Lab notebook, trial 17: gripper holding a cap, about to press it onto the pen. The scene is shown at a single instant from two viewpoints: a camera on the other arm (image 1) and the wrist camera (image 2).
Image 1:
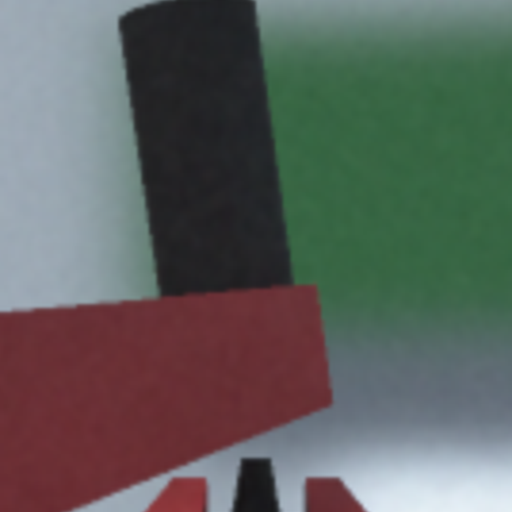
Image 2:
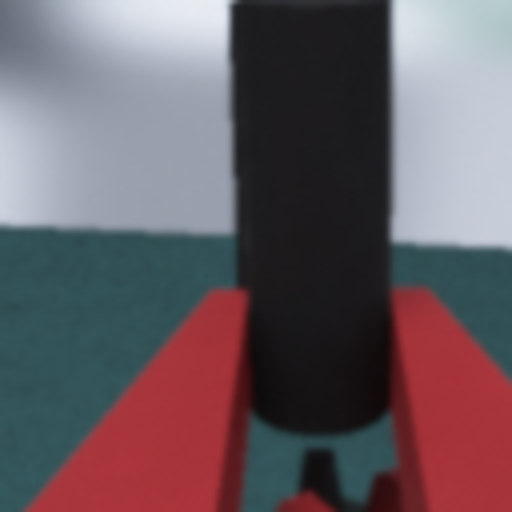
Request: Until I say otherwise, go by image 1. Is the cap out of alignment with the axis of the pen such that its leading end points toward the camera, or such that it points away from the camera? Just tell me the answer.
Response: away

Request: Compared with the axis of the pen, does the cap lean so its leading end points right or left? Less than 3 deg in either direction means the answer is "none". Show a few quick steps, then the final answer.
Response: Leading end at (243,407)
50 mm back along its center line: (189,30)
If it were straight, that would be at (244,46)
The difference has a component of 52.9 px left
At about 7.38 px/mm, that's 52.9 / 7.38 = 7.2 mm
Its back end leans asin(7.2 / 50) = 8° that way, so its leading end points right
So: right

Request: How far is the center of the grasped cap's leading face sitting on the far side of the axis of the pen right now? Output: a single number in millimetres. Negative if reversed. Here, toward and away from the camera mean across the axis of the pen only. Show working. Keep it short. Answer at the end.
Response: Image 1: leading end at (243,407), pen at (256,458)
Image 2: leading end at (320,405), pen at (319,450)
Let g be the gap along the axis, d the offset away from image 1's camera, and s the offset to the right in image 1
s ≈ -1.7 mm
In image 1 it looks 6.9 mm out along the axis: 1.0 g - 0.04 d = 6.9
In image 2 it looks 0.3 mm across the axis (right is positive): -0.66 d + 0.75 s = 0.3
Solving: g = 6.8 mm, d = -2.4 mm
So: -2.4
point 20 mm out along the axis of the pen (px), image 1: (256,313)
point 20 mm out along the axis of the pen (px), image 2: (316,299)
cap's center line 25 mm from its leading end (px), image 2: (318,219)
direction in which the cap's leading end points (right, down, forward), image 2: [0.01, 0.95, 0.32]
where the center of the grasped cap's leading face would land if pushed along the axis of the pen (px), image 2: (321,456)
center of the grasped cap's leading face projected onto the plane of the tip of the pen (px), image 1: (243,457)

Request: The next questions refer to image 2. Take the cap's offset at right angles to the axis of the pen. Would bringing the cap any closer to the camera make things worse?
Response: Yes

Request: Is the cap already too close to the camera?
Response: Yes
